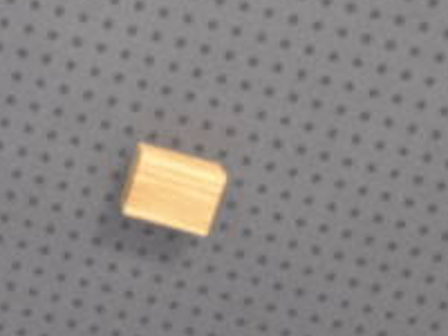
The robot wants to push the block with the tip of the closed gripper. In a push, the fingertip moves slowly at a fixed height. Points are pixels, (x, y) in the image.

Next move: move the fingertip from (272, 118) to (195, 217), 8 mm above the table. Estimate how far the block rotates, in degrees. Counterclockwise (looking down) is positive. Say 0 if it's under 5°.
-51
